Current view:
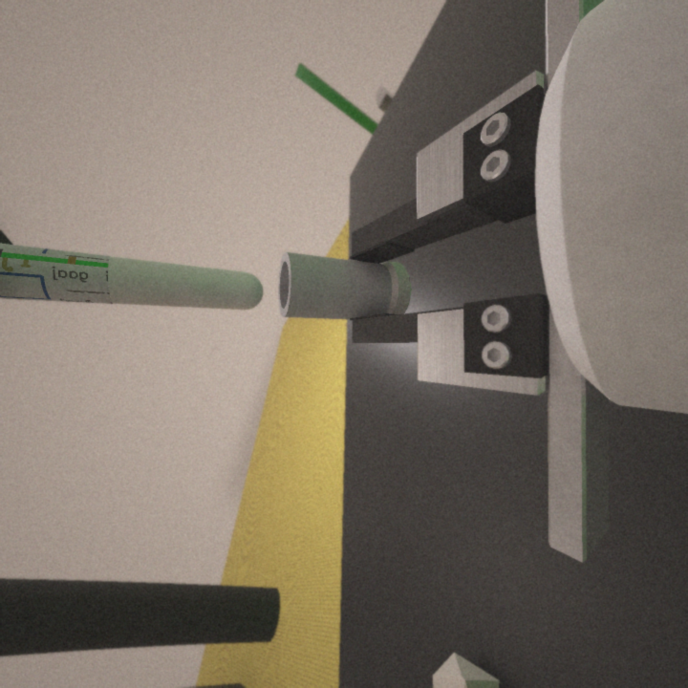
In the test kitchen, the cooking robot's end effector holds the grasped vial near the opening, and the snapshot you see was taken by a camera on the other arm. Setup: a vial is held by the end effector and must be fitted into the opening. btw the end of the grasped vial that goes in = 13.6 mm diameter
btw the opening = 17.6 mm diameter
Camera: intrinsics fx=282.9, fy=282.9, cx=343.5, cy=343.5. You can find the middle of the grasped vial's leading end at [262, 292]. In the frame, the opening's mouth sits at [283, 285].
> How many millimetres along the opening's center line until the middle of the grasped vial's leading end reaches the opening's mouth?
7.6 mm
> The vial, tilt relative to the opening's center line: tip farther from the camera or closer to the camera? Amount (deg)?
8.0° farther
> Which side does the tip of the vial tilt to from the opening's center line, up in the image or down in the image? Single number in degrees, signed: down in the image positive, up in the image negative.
0.9
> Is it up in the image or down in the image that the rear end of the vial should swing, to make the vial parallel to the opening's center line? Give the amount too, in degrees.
0.9° down
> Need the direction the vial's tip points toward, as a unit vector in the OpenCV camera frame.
[0.85, -0.01, 0.52]
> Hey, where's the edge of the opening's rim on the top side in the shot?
[284, 261]
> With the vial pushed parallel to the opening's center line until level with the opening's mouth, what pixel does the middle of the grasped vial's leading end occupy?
[283, 293]
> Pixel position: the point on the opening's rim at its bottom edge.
[283, 308]
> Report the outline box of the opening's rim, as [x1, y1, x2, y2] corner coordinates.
[279, 261, 288, 308]
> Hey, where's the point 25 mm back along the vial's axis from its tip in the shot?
[185, 286]
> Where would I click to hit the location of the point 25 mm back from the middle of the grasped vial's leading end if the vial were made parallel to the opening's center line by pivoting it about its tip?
[185, 287]
